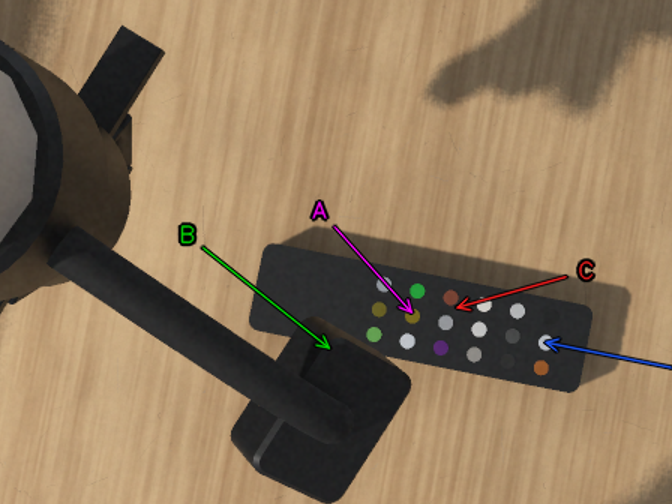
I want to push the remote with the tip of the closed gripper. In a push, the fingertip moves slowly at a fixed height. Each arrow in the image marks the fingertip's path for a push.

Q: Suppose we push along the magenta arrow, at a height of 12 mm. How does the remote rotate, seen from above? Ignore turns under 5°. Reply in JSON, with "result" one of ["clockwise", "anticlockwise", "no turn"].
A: {"result": "anticlockwise"}
